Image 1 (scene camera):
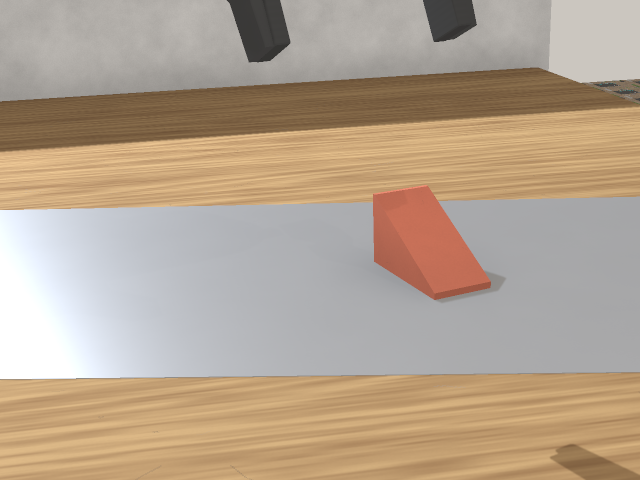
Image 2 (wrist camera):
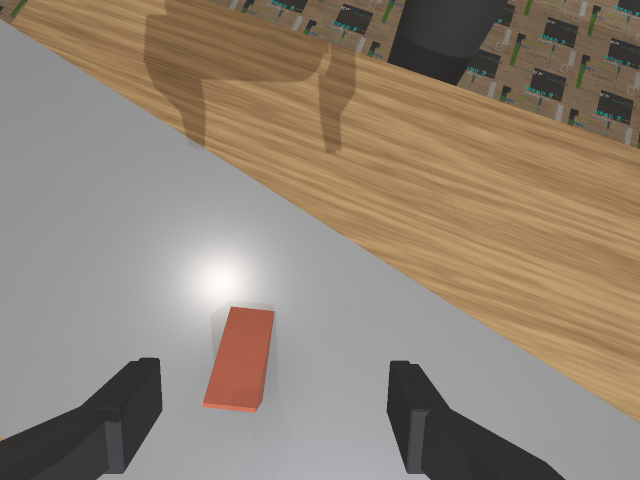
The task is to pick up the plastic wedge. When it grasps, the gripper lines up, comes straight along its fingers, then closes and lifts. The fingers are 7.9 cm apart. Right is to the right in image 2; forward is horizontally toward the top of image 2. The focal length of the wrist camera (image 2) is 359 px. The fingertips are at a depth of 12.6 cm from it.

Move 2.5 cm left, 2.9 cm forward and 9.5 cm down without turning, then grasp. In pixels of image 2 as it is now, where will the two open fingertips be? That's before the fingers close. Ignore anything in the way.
[184, 314] and [312, 316]

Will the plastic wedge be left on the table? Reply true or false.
false
